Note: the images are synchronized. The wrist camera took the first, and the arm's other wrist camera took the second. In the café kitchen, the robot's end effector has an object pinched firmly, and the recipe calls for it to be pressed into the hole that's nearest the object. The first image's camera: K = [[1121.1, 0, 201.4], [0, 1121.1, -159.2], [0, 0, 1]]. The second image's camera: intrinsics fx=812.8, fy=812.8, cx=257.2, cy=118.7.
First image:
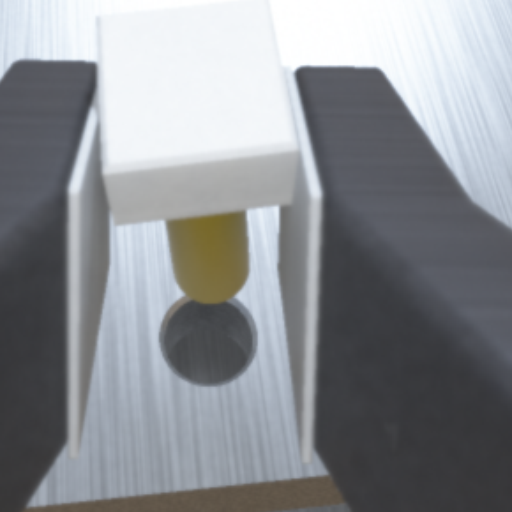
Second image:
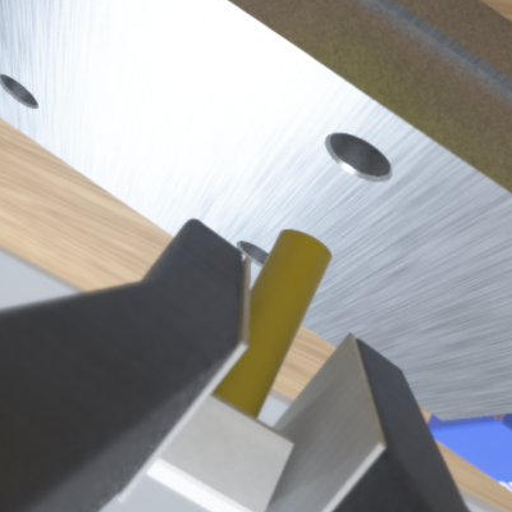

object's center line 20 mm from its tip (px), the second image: (234, 390)
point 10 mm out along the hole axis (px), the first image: (210, 288)
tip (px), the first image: (211, 265)
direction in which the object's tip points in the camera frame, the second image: [0.43, -0.75, 0.49]
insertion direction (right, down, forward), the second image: [0.51, -0.74, 0.44]
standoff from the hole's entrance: 1.5 cm
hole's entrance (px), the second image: (358, 157)
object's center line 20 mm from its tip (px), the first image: (199, 155)
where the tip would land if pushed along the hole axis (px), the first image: (208, 340)
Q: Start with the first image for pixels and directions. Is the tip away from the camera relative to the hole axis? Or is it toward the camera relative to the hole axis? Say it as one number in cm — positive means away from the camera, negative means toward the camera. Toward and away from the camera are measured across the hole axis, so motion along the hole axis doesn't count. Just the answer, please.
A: 0.0
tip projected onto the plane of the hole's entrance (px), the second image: (359, 156)
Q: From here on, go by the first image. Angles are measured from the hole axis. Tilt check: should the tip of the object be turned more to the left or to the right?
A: left
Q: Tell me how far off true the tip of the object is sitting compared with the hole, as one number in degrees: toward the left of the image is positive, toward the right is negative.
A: -3.8°
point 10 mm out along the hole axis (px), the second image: (322, 215)
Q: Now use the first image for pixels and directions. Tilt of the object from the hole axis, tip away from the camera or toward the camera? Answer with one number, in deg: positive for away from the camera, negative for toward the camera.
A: 4.0
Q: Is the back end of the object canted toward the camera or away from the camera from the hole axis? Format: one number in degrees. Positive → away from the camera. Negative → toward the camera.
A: -4.0
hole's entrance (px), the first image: (208, 336)
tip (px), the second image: (305, 246)
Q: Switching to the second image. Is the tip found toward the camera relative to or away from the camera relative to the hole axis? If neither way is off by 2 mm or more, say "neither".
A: neither
